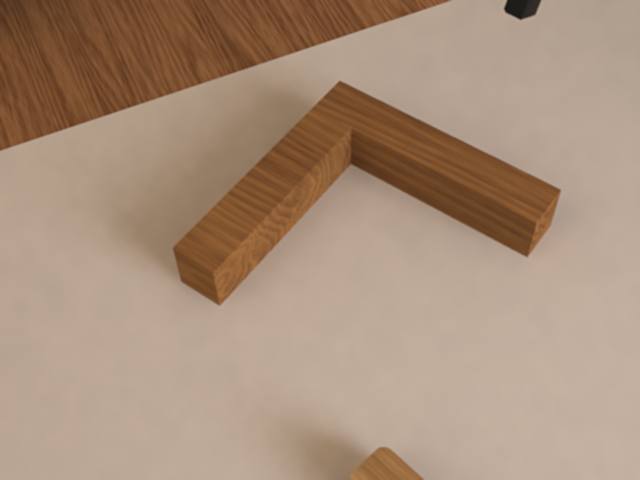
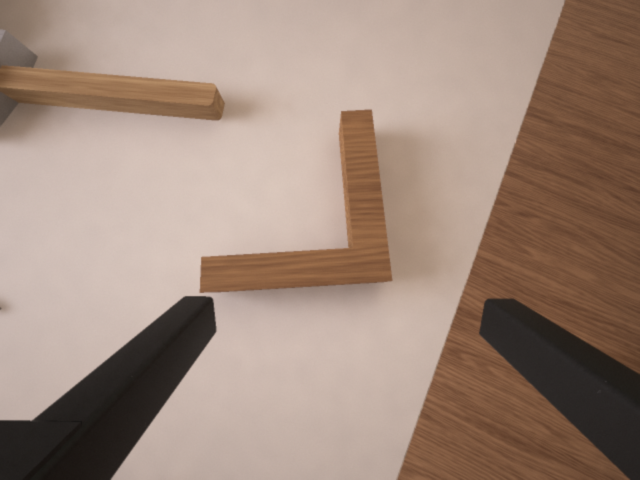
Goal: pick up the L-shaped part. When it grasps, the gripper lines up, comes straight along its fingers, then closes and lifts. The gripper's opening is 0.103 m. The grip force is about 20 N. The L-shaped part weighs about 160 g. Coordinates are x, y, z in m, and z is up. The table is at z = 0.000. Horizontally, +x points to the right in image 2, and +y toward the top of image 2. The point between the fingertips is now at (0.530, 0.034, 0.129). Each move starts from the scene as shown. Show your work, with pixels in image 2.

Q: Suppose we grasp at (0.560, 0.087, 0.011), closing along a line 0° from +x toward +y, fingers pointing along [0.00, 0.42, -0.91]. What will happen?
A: Open fingertips: (309, 241) and (421, 242)
Their height above the table: 0.011 m
Way in: a finger hits the L-shaped part at (294, 257).
Answer: A finger hits the L-shaped part on the way in.

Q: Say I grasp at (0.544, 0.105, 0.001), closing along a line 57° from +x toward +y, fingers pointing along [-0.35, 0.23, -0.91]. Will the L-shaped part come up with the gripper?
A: Open fingertips: (317, 270) and (373, 184)
Their height above the table: 0.001 m
Way in: a finger hits the L-shaped part at (337, 284).
Answer: No

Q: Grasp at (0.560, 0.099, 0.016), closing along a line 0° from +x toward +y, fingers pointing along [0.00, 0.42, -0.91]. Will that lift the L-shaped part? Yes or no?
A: Open fingertips: (309, 227) and (422, 228)
Their height above the table: 0.016 m
Way in: clear.
The fingers overlap it by 0.023 m from their tips.
Width at the pads: 0.029 m
Once gripped, the pads press on it head-on.
Weight: about 160 g
Center of mass: (327, 228)
The pads can hold that.
Answer: Yes
